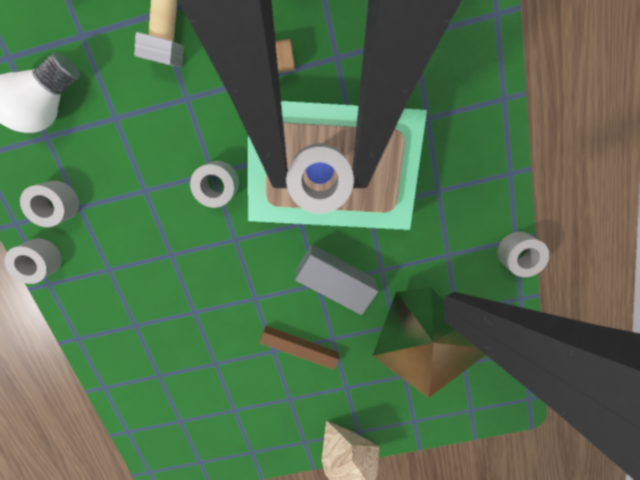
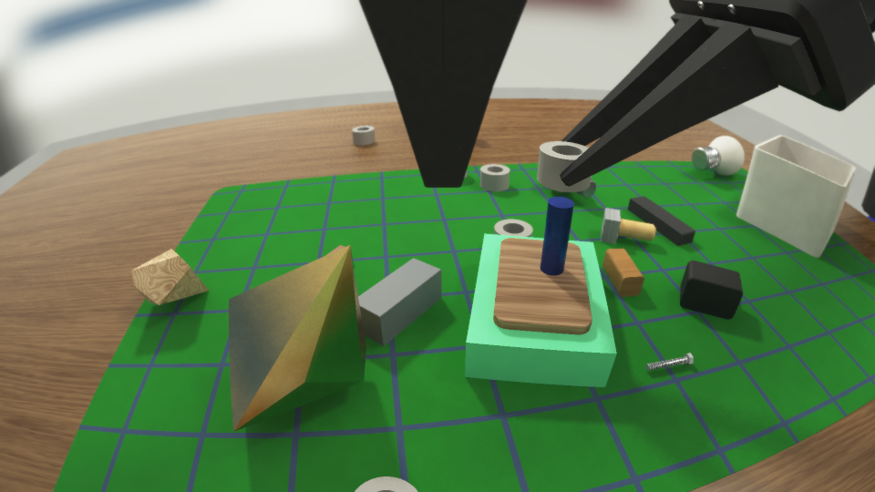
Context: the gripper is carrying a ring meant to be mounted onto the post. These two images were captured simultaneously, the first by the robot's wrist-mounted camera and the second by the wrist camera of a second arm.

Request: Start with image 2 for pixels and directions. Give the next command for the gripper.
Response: It's lined up and straight, so guide it straight on.
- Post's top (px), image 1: [319, 169]
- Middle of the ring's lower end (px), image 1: [319, 174]
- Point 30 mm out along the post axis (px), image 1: [319, 181]
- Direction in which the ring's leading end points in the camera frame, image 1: [0.00, -0.33, 0.94]
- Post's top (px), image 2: [561, 202]
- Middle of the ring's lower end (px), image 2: [563, 181]
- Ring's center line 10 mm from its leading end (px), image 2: [565, 163]
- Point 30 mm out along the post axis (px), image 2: [567, 148]
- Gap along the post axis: 12.0 mm
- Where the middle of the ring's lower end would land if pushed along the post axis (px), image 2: [560, 202]
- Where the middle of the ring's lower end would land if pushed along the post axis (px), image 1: [319, 170]
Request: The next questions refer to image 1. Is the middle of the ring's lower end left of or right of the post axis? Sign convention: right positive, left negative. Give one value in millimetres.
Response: 0.1
